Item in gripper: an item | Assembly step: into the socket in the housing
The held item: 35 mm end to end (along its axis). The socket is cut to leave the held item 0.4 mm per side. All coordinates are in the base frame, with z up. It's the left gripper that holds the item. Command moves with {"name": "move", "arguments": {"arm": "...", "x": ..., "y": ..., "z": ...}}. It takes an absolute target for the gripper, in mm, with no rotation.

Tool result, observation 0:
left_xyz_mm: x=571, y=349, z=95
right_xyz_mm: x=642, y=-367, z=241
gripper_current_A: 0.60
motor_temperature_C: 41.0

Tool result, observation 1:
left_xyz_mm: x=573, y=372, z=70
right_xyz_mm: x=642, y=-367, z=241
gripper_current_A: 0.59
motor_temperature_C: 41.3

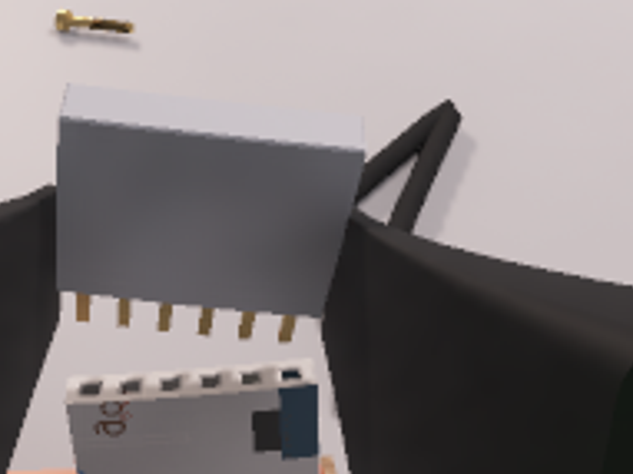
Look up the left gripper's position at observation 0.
x=571, y=349, z=95
